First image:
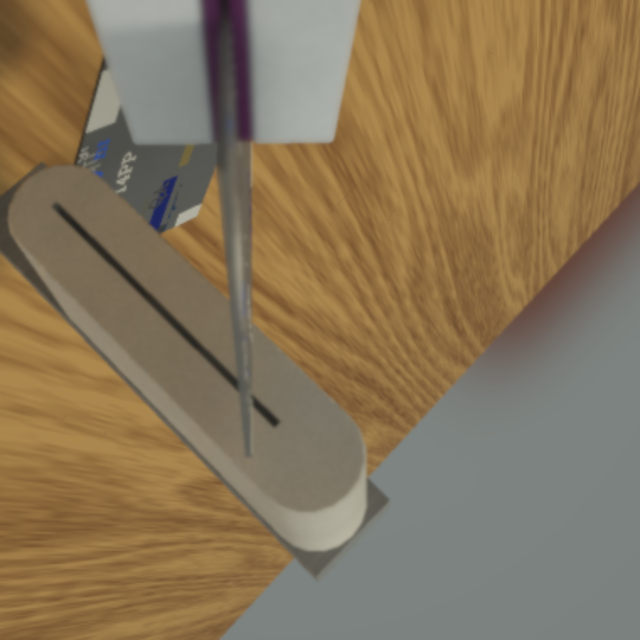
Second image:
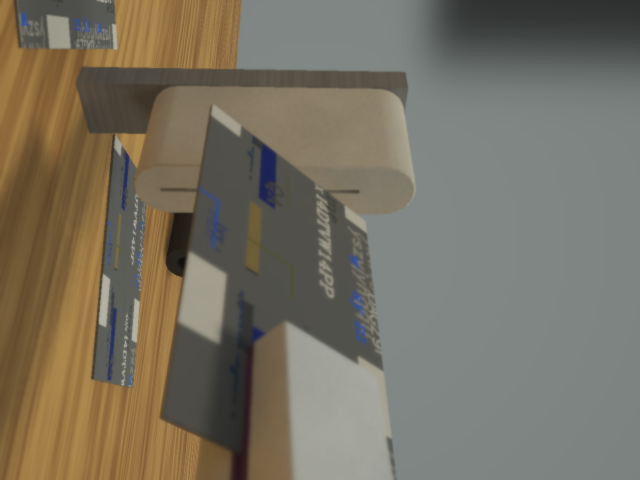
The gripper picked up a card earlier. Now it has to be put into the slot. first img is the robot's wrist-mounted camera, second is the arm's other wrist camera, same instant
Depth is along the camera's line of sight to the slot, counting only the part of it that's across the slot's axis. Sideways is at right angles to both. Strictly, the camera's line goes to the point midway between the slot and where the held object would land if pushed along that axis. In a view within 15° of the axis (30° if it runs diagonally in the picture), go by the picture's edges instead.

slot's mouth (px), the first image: [160, 308]
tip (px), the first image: [248, 290]
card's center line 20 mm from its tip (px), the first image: [245, 235]
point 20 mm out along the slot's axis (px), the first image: [137, 261]
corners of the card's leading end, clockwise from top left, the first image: [246, 151], [251, 151], [251, 448], [245, 448]
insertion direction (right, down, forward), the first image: [0.06, 0.40, 0.91]
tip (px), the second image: [293, 167]
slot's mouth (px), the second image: [260, 190]
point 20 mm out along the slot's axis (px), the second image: [256, 244]
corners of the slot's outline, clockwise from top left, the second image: [163, 187], [356, 190], [355, 193], [164, 191]
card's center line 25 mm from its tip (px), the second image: [294, 232]
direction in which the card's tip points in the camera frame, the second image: [-0.03, -0.68, 0.73]
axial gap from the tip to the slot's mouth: 3 mm
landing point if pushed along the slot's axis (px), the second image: [294, 159]
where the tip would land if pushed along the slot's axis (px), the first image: [250, 298]
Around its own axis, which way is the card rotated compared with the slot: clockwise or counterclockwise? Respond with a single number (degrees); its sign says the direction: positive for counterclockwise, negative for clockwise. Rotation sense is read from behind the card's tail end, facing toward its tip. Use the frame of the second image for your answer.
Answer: -44
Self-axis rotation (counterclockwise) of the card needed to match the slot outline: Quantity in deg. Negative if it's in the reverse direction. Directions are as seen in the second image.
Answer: 44
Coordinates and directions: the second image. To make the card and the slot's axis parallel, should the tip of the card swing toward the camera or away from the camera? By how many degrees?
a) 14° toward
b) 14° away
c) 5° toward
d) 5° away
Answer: c
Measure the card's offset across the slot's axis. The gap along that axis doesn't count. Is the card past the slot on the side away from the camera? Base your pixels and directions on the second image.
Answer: No
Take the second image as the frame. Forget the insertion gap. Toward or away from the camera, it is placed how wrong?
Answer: Too much toward the camera
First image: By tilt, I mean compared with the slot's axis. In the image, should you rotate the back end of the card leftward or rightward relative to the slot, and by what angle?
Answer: Leftward, 5°
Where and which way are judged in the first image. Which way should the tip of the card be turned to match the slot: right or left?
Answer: Right
